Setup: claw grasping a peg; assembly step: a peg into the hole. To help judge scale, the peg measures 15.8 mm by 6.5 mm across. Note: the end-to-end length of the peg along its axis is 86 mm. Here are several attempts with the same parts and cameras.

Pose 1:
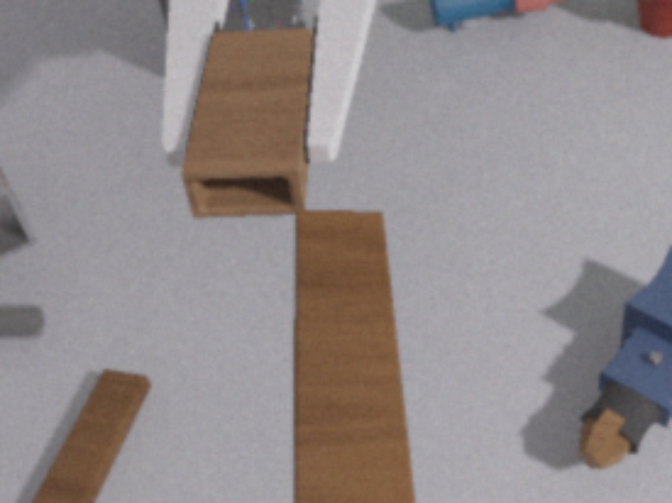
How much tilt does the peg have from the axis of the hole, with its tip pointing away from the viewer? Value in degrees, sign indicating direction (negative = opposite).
7

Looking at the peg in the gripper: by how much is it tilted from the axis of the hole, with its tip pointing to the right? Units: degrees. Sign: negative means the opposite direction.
-3

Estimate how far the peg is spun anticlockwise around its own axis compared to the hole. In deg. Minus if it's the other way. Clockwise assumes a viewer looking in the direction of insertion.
-8

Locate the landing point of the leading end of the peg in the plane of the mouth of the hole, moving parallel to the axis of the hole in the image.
[339, 212]

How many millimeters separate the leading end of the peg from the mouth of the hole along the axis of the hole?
3 mm

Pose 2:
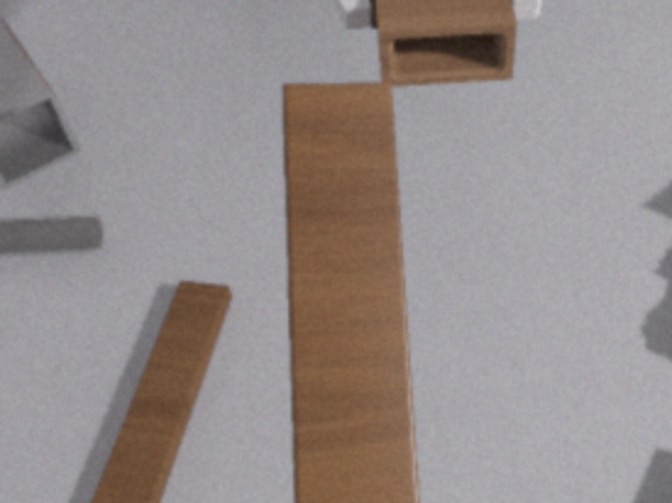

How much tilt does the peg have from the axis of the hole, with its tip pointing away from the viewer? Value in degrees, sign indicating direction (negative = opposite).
-26

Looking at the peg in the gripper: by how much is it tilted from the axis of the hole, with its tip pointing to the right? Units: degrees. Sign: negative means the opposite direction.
1

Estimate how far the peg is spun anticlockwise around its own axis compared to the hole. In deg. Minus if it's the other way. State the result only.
-8

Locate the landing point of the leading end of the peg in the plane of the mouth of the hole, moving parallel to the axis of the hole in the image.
[335, 56]

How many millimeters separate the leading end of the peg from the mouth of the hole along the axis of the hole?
8 mm

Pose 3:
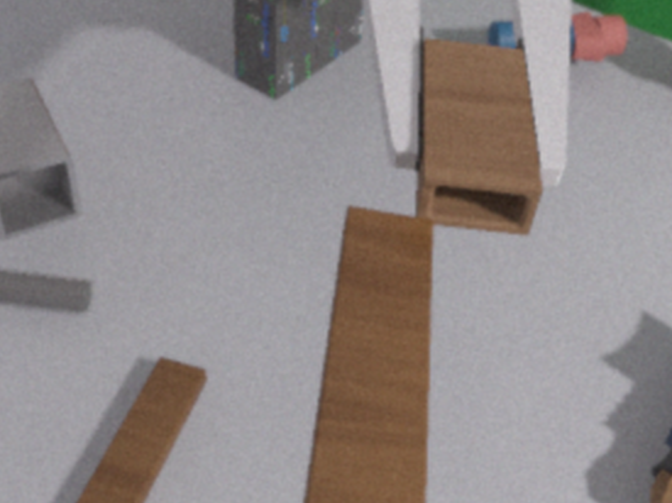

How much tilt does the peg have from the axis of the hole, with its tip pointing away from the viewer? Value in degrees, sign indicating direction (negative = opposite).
5

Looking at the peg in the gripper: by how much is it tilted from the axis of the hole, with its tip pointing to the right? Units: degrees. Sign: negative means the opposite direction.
1

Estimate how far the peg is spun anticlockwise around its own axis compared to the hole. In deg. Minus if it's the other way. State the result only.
-2

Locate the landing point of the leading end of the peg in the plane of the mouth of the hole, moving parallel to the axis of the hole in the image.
[388, 223]

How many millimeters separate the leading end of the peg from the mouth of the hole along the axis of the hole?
1 mm

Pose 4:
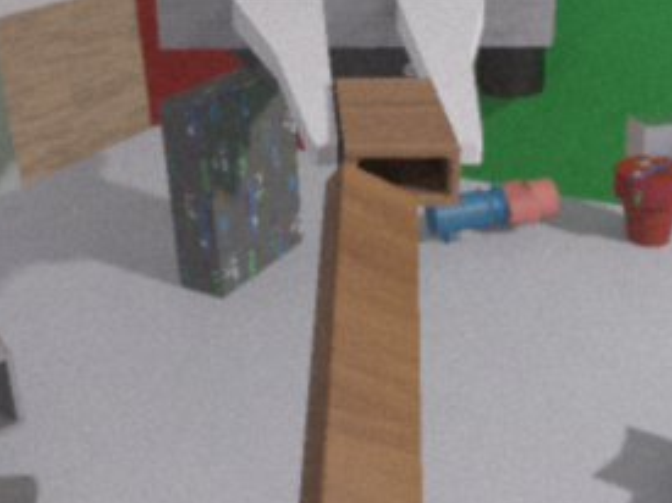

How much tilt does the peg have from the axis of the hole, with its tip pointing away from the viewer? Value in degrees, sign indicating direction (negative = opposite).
-21

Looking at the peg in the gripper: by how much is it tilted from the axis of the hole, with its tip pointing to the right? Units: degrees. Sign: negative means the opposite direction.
10

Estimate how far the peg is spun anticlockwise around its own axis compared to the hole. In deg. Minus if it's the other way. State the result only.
-32

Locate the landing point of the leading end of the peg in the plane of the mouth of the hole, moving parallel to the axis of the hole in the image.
[369, 180]

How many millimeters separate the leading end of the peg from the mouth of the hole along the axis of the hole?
5 mm

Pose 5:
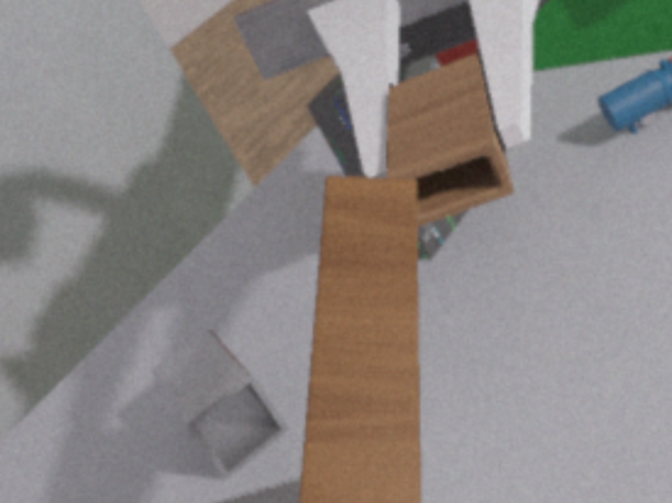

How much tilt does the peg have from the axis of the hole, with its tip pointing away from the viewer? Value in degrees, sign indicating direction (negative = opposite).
-16

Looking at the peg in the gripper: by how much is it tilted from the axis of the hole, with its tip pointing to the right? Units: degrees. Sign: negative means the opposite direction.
1

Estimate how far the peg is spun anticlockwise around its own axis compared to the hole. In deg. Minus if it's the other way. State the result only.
-25

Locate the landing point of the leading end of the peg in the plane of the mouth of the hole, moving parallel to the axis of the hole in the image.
[371, 170]

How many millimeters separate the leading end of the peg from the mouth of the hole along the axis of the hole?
7 mm

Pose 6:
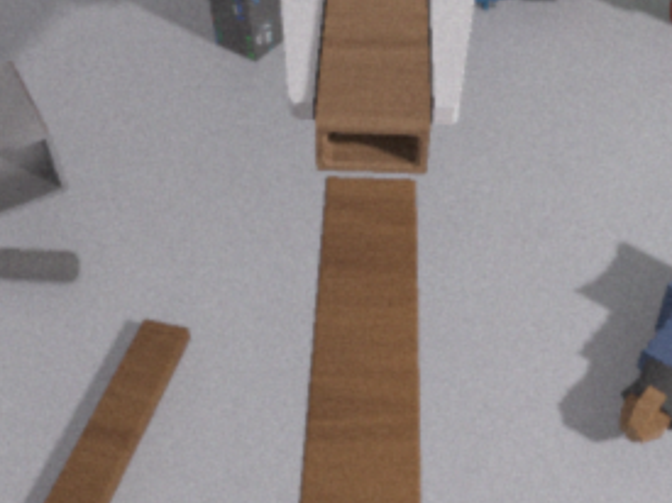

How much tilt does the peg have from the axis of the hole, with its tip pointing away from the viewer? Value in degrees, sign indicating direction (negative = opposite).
0

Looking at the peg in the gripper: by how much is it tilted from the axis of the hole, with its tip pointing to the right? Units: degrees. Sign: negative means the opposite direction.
0

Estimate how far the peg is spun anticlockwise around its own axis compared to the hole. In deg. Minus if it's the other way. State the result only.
0

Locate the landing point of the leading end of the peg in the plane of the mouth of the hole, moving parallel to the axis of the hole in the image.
[372, 150]

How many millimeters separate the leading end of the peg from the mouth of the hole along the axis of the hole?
10 mm

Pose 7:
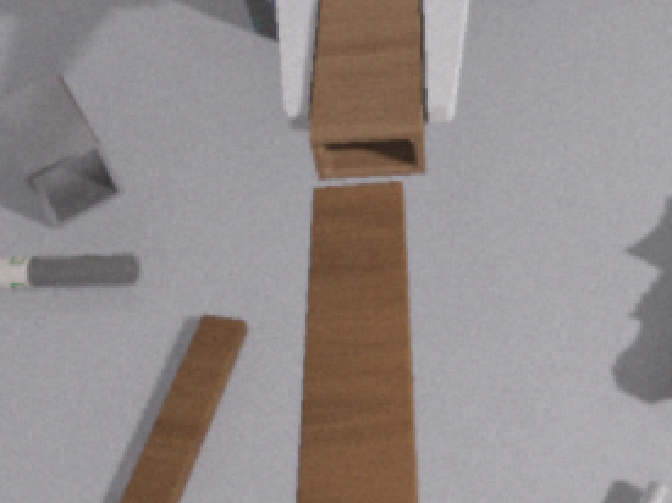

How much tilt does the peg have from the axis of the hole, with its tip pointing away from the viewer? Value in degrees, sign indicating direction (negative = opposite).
5

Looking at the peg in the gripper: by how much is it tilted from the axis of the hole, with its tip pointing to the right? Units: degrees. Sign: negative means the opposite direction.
-1

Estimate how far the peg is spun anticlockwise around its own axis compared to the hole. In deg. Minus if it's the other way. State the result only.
0

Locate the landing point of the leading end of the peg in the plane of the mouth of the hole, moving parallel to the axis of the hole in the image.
[361, 150]

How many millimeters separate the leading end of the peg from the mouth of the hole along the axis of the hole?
11 mm
